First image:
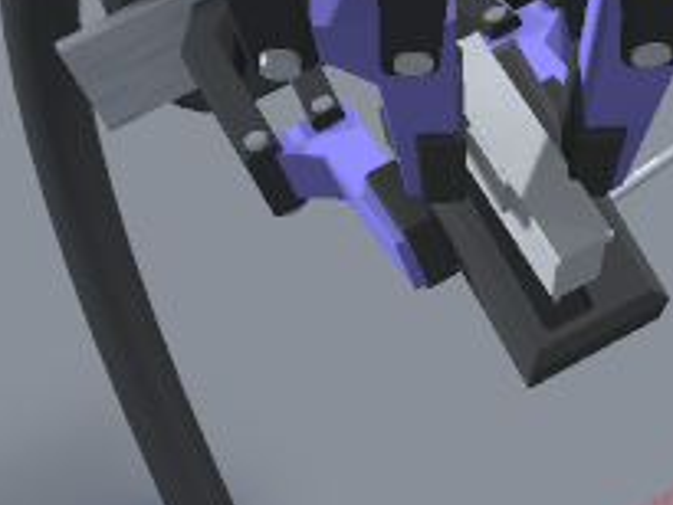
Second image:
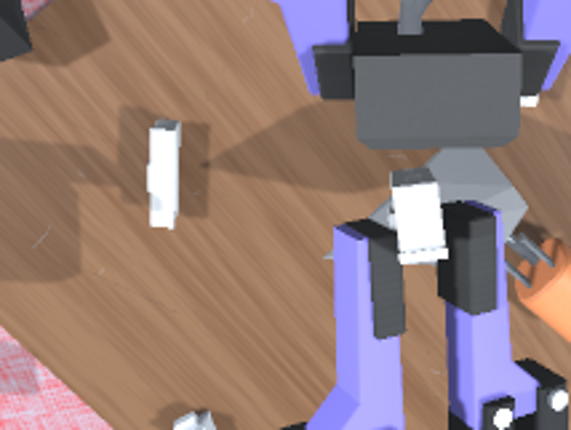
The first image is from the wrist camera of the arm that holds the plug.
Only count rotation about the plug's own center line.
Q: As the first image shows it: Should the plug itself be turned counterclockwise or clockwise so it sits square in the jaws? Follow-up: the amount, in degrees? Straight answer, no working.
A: 26.1 degrees clockwise
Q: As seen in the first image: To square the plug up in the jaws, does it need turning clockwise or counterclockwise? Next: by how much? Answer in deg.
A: 26.1 degrees clockwise
